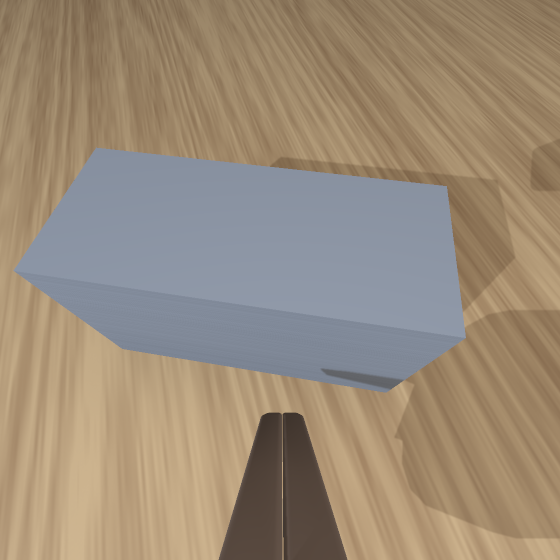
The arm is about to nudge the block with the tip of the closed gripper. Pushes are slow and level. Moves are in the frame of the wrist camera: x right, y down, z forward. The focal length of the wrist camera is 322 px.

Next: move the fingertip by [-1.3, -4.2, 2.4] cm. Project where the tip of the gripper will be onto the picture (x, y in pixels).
[250, 293]

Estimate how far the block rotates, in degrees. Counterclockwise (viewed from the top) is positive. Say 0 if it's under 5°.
0

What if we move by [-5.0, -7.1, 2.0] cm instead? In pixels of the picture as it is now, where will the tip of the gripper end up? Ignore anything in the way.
[159, 222]

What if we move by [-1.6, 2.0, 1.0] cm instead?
[240, 462]

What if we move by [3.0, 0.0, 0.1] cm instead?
[369, 417]

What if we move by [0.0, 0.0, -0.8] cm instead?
[282, 430]

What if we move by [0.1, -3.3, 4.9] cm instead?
[283, 308]
